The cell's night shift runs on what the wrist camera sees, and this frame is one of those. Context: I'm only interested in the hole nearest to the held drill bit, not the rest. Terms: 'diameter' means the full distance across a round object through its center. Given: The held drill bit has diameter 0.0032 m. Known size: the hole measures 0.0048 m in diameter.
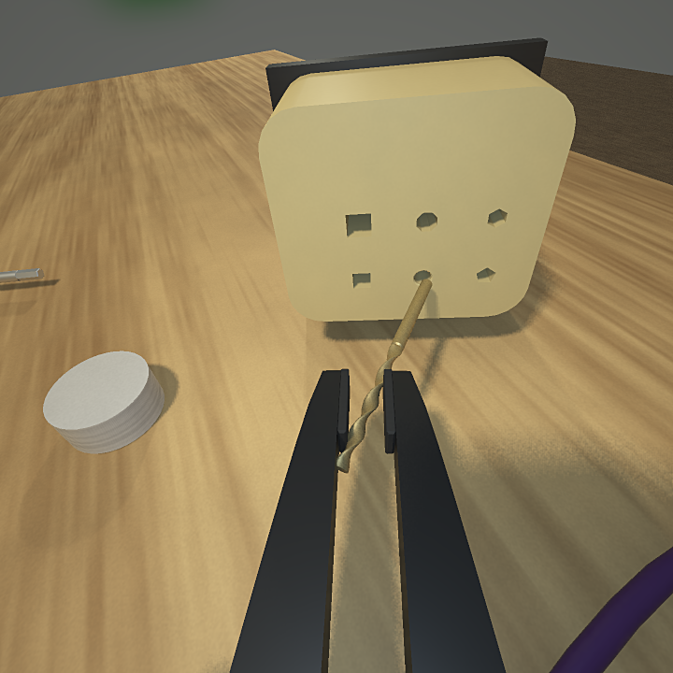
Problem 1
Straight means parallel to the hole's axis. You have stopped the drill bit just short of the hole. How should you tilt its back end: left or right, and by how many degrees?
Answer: Right, 21°
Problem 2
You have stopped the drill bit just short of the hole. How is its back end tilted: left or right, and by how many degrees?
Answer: Left, 21°
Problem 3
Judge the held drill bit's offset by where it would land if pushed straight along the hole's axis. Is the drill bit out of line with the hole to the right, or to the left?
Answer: right
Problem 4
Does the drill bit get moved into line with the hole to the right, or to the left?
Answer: left
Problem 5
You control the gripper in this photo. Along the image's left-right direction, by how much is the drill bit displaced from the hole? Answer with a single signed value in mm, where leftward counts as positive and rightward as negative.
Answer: -1 mm
